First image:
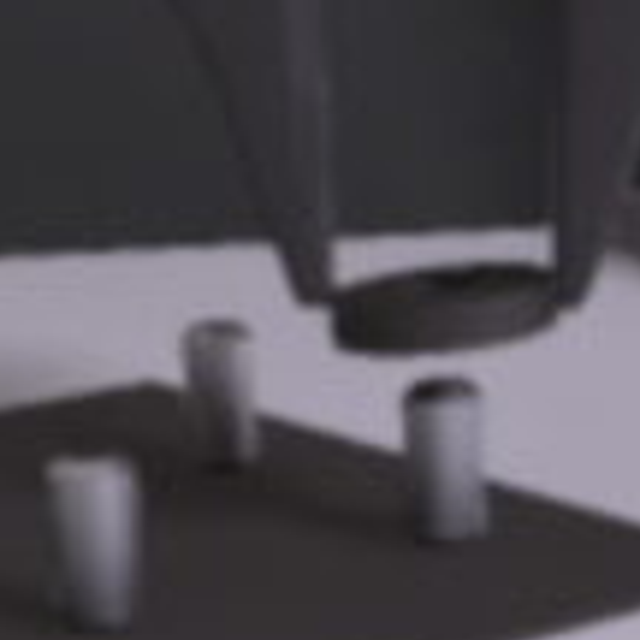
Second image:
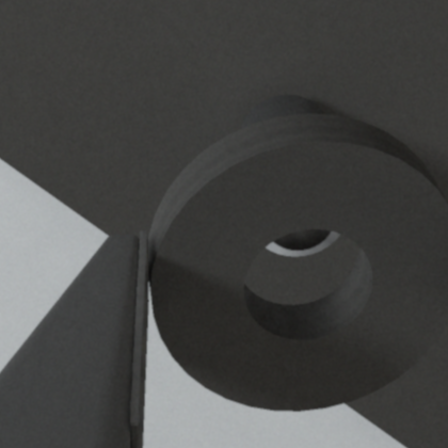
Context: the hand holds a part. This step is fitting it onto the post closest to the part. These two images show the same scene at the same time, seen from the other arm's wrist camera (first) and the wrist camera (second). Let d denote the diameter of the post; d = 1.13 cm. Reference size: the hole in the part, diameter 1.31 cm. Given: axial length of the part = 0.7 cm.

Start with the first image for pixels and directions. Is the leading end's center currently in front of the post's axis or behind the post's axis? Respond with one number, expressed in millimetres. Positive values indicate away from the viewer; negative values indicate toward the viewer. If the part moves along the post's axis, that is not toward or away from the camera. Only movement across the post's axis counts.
0
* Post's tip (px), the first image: (441, 381)
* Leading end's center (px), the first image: (445, 331)
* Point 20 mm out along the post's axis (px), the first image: (438, 238)
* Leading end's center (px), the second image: (297, 252)
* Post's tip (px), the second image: (299, 220)
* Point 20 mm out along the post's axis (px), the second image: (316, 321)
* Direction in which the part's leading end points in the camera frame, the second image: [-0.08, -0.55, 0.83]
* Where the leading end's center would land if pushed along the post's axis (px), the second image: (292, 219)
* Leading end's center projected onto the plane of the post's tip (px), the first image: (446, 381)
